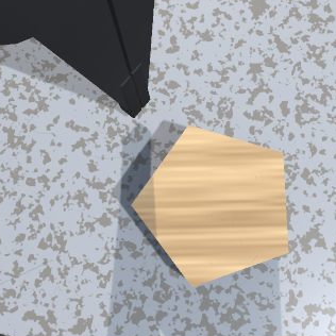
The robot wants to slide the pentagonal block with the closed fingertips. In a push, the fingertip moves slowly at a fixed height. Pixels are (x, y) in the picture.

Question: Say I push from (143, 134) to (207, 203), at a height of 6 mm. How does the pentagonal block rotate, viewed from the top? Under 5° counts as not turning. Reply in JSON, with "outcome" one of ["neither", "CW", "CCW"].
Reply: {"outcome": "neither"}
